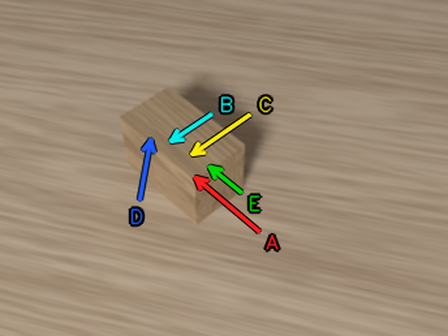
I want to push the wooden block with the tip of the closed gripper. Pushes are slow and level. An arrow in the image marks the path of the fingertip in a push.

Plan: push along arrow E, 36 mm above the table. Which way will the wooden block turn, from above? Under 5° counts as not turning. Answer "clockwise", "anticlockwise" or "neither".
neither
